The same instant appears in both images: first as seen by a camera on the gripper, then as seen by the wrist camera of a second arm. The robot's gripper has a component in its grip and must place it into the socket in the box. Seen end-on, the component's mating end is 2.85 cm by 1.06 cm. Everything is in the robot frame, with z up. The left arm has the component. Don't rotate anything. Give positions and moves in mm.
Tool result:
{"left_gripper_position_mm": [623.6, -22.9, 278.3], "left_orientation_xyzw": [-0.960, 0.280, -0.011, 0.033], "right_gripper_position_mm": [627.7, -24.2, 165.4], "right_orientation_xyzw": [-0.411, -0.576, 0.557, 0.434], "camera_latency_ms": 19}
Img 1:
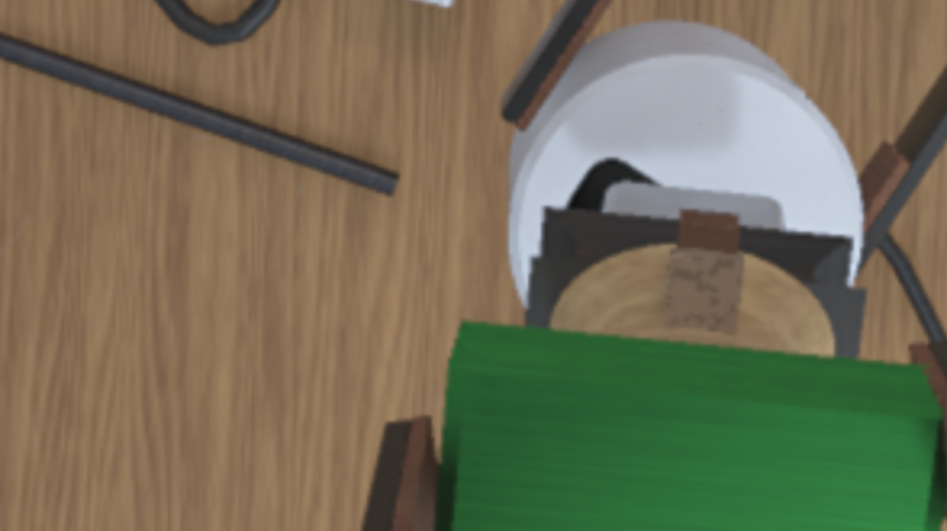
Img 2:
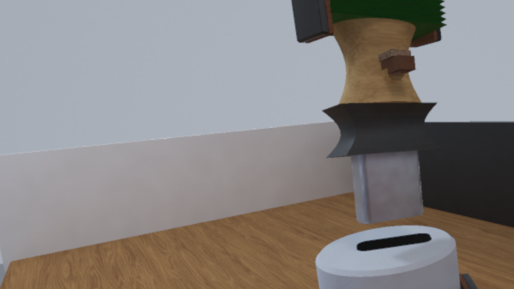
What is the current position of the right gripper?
[627.7, -24.2, 165.4]
